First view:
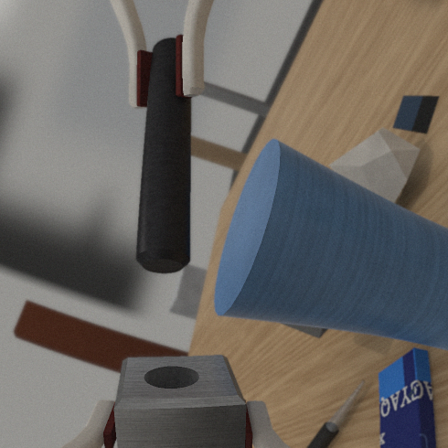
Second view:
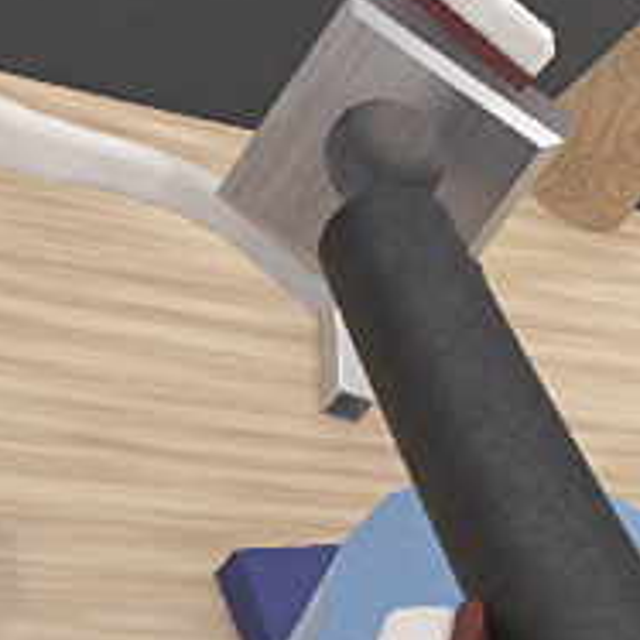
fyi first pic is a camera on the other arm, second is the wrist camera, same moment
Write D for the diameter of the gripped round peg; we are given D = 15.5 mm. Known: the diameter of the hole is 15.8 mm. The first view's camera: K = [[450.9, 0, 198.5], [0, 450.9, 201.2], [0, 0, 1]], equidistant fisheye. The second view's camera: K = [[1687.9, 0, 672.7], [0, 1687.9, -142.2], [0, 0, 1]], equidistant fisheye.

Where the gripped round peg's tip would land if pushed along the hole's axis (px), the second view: (420, 169)
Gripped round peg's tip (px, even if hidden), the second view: (381, 233)
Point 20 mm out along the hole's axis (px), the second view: (356, 195)
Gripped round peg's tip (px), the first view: (162, 266)
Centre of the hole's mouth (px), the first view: (171, 376)
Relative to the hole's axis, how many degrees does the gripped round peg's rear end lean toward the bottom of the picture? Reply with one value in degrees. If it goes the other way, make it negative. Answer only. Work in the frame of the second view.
20
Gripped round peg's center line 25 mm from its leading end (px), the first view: (165, 189)
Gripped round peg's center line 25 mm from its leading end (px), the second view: (448, 373)
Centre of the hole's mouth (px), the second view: (383, 158)
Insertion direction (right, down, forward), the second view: [-0.01, -0.04, 1.00]
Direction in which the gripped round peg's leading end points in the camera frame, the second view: [-0.40, -0.38, 0.83]
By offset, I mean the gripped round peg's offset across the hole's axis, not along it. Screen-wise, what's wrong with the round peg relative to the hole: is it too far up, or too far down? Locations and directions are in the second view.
It's too far down on the screen.
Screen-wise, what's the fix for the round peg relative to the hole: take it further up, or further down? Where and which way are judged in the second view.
Take it further up on the screen.
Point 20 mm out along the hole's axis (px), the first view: (169, 310)
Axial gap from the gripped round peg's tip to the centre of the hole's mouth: 32 mm
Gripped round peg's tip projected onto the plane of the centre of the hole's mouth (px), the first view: (165, 370)
